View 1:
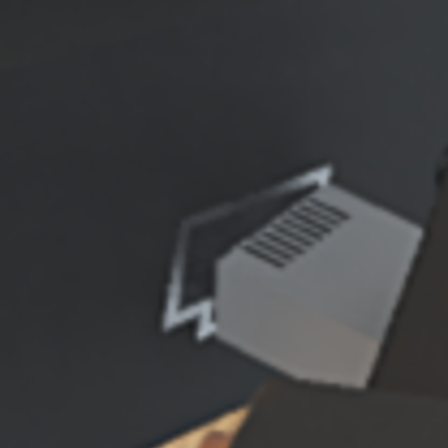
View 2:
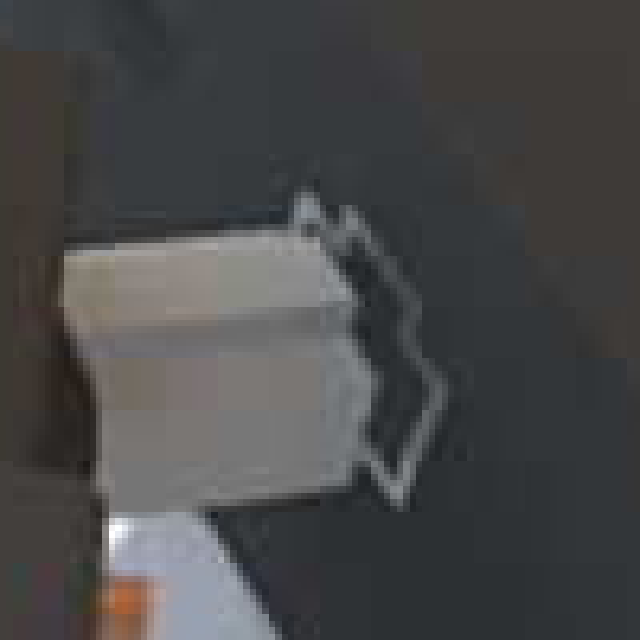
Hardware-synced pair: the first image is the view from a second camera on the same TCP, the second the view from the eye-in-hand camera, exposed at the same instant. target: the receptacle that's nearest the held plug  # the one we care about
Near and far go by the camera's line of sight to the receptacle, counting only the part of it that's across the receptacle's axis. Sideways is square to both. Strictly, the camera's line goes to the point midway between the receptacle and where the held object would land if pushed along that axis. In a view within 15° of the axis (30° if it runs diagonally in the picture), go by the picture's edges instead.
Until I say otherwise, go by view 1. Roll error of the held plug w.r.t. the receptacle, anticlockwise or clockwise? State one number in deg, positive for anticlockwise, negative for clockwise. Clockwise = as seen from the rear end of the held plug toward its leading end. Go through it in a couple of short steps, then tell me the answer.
Across its leading end, its midline runs from (213, 297) to (321, 217)
Matched to the receptacle, that would run from (214, 287) to (320, 227)
So it's rolled about 8° anticlockwise
=> 8
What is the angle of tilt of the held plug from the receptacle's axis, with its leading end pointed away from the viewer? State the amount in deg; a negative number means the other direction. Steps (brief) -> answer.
Leading end at (269, 256)
10 mm back along its center line: (383, 313)
If it were straight, that would be at (368, 321)
The difference has a component of 8.9 px away from the viewer
At about 7.61 px/mm, that's 8.9 / 7.61 = 1.2 mm
Its rear end leans asin(1.2 / 10) = 7° that way, so its leading end points toward the viewer
=> -7
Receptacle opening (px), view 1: (249, 244)
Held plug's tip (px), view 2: (318, 354)
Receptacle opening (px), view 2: (351, 346)
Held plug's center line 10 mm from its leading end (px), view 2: (131, 378)
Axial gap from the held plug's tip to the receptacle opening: 1.9 mm
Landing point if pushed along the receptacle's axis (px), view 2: (350, 345)
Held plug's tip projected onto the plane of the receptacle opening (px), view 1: (250, 244)
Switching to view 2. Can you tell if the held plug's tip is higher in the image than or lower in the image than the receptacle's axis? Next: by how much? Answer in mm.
Higher, 0.1 mm
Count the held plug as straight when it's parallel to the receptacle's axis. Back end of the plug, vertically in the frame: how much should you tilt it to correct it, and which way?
7°, down
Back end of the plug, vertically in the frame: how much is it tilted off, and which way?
7°, up
